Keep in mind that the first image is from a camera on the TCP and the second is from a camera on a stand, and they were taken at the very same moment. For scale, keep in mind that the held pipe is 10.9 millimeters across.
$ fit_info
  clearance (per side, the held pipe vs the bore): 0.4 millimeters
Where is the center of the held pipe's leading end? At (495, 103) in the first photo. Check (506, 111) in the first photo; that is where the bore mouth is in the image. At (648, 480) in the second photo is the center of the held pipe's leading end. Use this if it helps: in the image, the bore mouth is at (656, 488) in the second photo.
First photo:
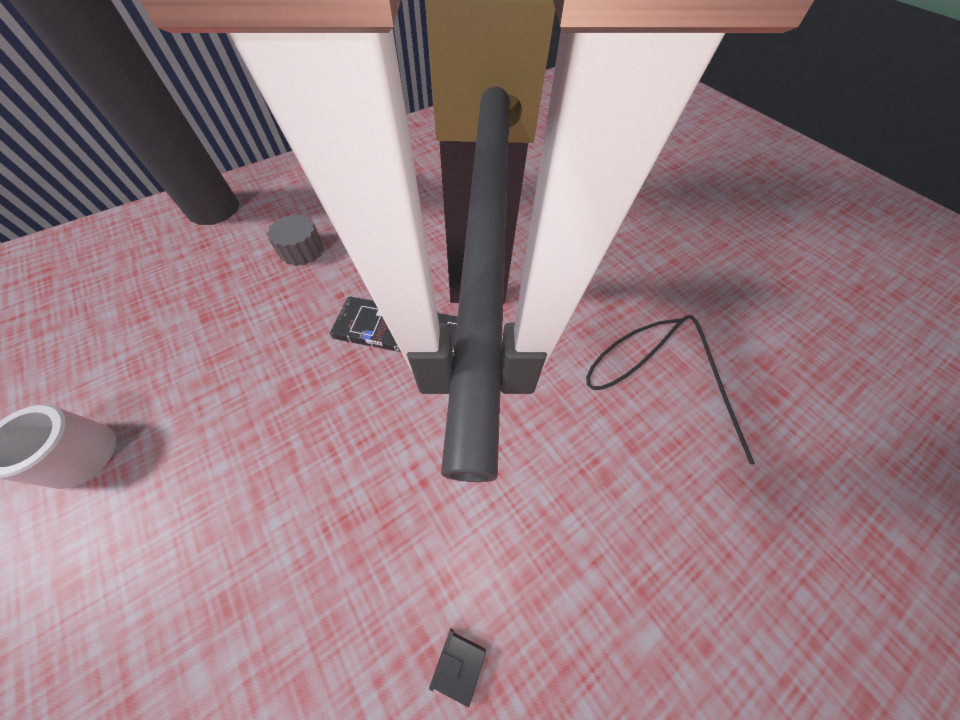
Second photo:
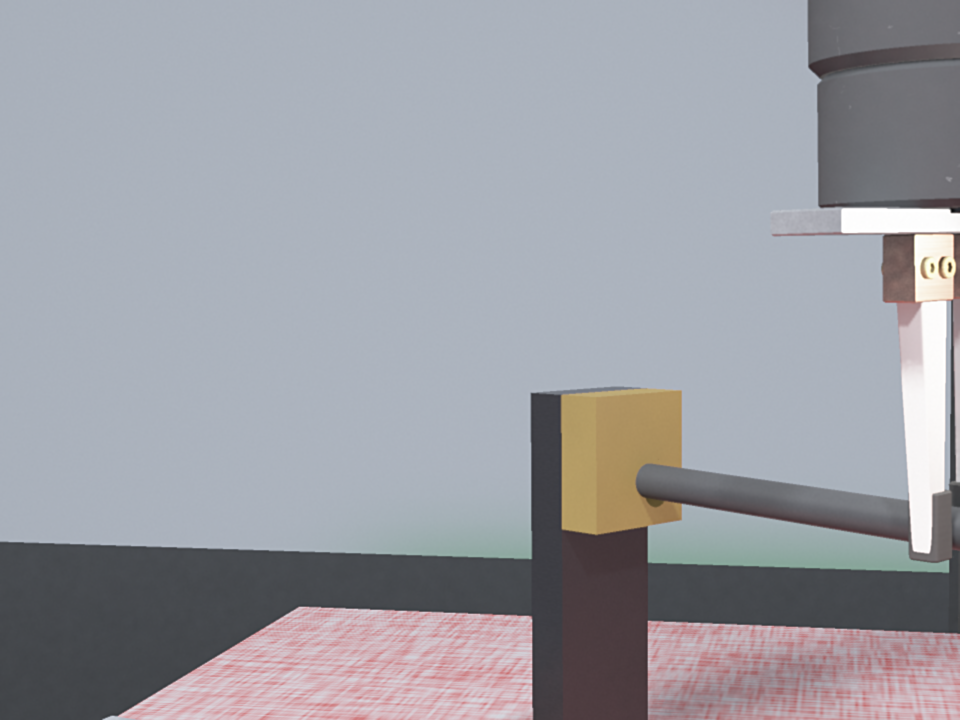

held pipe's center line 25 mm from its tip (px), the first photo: (492, 142)
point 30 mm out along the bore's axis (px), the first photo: (510, 158)
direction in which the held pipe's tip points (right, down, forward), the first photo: [0.06, -0.88, 0.48]
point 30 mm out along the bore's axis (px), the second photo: (732, 497)
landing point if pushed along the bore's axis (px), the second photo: (646, 480)
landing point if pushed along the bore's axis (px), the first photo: (495, 102)
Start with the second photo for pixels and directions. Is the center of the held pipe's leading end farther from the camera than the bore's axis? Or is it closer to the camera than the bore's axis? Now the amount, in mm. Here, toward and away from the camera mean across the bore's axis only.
5.0 mm closer
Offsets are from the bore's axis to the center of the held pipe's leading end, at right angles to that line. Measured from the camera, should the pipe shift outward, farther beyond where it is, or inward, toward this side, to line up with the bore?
Outward
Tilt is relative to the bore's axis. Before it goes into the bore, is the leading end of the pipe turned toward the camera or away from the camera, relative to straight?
away
